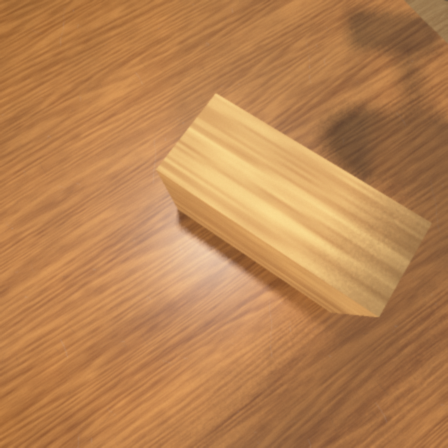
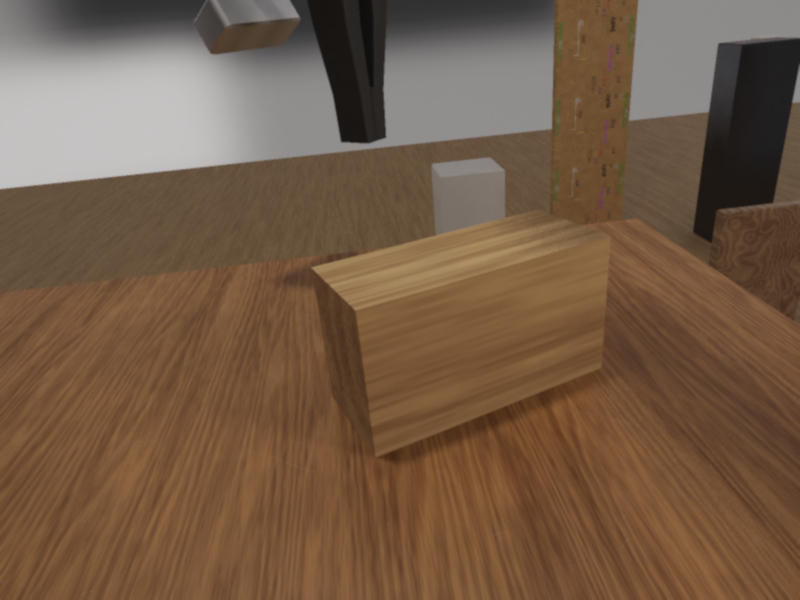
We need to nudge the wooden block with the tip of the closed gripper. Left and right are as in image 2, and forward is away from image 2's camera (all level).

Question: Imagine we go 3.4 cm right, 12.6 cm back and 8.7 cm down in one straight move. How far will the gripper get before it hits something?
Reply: About 9.4 cm
